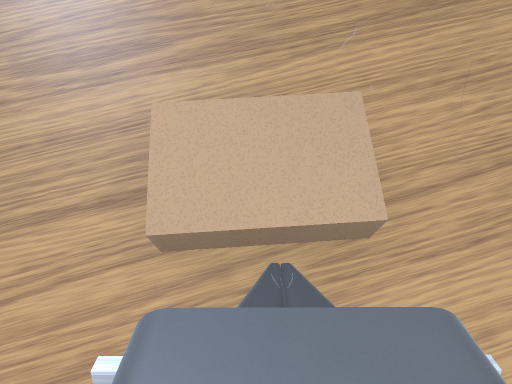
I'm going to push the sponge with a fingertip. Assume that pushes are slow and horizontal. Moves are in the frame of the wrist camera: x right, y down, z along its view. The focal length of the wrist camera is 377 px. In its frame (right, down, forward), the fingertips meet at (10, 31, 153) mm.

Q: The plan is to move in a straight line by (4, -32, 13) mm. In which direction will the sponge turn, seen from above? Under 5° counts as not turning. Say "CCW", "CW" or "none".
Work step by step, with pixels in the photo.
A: The push goes from (280, 267) to (287, 188).
In the photo, it goes mostly up.
The center of mass is at (261, 171).
The push's line passes right of the center of mass.
Pushing up, right of the center of mass, turns it counterclockwise.
Answer: CCW
